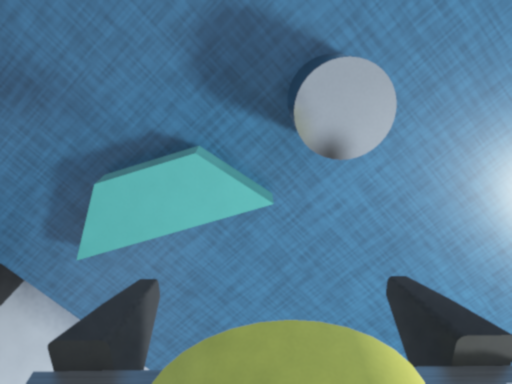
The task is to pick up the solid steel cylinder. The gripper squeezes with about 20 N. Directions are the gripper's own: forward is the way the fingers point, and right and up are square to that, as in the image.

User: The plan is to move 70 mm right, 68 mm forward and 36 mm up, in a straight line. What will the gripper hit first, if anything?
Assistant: The solid steel cylinder

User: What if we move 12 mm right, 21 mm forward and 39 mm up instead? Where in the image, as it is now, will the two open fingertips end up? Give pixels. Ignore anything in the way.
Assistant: (195, 162) and (414, 160)

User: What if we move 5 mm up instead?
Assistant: (157, 275) and (388, 272)

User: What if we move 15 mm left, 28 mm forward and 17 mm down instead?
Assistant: (143, 283) and (326, 281)

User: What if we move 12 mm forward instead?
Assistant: (166, 269) and (376, 267)

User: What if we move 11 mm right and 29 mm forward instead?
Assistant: (201, 246) and (390, 244)
